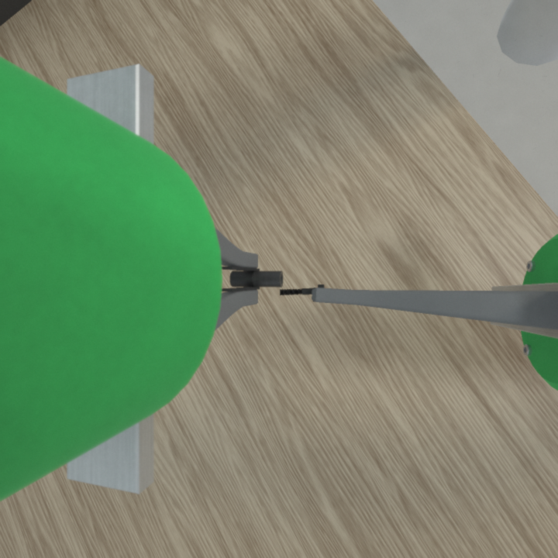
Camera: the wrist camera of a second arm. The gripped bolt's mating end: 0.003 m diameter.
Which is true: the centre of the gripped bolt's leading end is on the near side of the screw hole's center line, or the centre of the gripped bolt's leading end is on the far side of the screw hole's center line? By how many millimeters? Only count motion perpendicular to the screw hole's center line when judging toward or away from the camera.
Can't tell exactly from this view: somewhere between 9 mm to the near side and 1 mm to the far side. I'd look again from closer, or from another side.
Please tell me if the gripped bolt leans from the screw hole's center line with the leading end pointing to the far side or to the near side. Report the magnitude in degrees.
Hard to tell from this view: somewhere between 15 degrees to the near side and 21 degrees to the far side. I'd look again from closer, or from another side.
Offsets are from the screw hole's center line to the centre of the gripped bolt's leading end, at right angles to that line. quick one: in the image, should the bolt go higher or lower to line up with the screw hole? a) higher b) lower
a
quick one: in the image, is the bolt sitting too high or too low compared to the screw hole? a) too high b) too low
b
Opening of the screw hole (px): [281, 279]
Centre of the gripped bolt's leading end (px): [280, 292]
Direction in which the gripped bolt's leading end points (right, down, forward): [-0.99, 0.04, 0.12]
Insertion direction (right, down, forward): [-0.98, 0.00, 0.20]
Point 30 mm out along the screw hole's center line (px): [348, 279]
